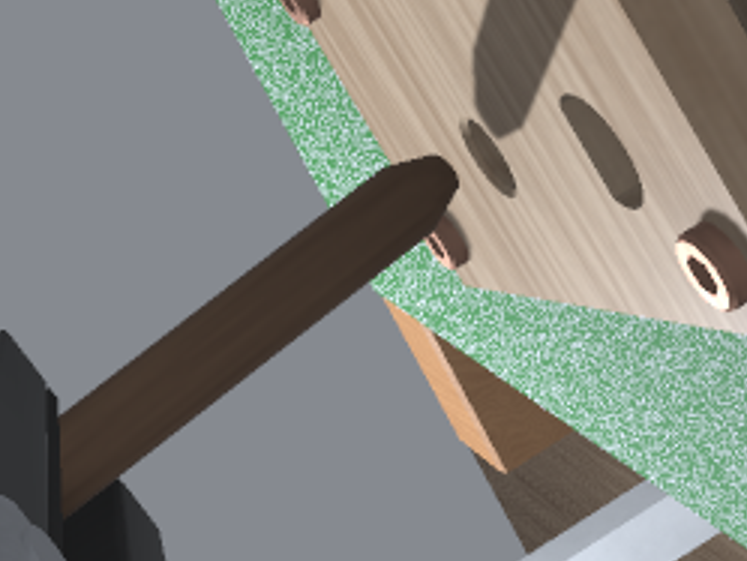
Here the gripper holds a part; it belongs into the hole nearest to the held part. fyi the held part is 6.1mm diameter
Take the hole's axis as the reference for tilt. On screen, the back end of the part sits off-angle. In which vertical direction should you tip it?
Up

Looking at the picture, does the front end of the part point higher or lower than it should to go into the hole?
higher

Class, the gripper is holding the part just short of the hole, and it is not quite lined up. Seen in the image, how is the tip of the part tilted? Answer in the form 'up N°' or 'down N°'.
up 5°

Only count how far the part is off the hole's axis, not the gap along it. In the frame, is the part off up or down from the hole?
up

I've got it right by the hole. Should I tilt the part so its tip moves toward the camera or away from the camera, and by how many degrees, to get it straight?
Tip toward the camera, 11°

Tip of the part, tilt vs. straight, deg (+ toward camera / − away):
-11°
